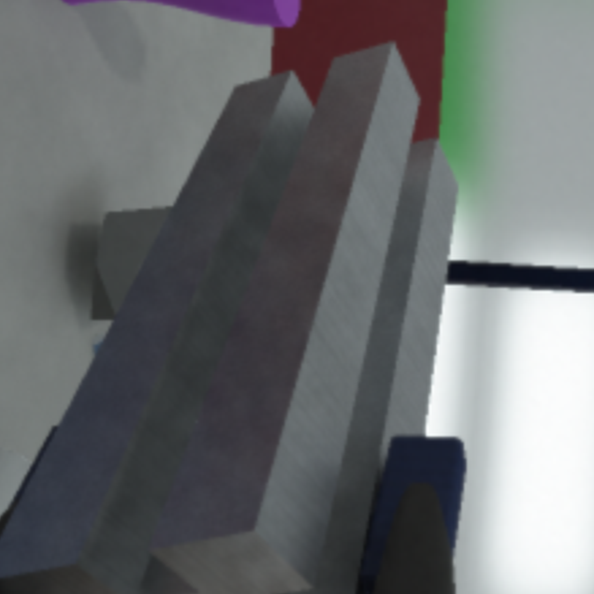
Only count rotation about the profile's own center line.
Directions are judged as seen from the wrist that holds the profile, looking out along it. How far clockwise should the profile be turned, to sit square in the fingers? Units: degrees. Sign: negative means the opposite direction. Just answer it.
16.2
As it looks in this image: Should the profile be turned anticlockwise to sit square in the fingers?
no
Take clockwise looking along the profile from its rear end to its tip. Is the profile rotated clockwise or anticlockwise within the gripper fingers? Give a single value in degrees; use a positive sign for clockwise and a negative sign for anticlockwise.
-16.2
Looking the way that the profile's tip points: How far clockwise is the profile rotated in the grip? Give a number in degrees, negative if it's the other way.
-16.2
